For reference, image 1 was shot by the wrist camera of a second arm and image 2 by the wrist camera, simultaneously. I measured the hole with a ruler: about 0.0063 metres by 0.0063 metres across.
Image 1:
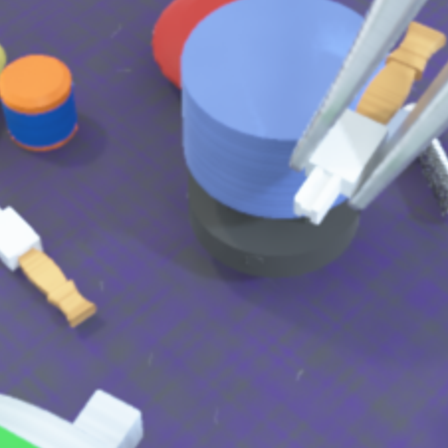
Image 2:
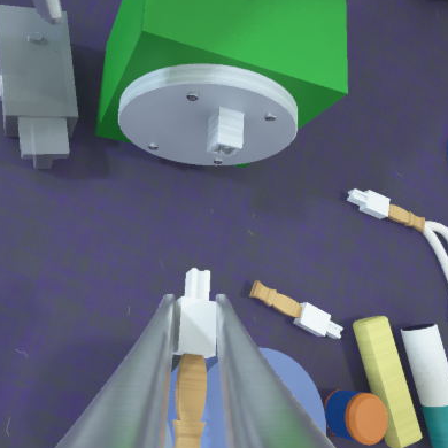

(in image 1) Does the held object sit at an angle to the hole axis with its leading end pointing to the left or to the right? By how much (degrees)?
Left, 1°

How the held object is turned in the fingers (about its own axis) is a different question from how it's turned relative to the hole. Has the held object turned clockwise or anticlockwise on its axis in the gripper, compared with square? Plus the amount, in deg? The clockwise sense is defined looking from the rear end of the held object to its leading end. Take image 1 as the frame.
Unclear from this view: somewhere between 50° clockwise and 16° clockwise. A closer look or another angle would help.

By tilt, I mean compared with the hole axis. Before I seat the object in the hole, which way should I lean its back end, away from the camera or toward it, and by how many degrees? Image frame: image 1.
Away from the camera, by 9 degrees.

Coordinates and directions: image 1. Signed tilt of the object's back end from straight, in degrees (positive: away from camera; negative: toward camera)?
-9°

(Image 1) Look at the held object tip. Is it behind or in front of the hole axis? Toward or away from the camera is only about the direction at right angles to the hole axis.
In front

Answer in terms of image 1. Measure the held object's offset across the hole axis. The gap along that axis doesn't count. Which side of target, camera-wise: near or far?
Near.

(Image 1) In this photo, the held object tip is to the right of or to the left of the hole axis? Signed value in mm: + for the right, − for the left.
8

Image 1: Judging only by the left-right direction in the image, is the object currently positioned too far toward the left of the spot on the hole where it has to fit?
No

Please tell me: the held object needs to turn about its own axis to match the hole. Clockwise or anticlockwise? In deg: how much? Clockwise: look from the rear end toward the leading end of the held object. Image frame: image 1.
Hard to tell from this view: somewhere between 14° clockwise and 20° anticlockwise. A closer look or another angle would help.
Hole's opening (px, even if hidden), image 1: (121, 411)
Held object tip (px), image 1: (305, 212)
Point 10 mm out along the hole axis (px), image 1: (147, 373)
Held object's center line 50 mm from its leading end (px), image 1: (422, 40)
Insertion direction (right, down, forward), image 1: [-0.51, 0.73, -0.46]
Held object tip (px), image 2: (198, 271)
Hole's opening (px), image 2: (224, 150)
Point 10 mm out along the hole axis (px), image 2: (222, 175)
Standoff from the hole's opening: 50 mm
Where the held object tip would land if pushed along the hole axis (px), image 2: (207, 121)
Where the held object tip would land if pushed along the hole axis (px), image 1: (181, 401)
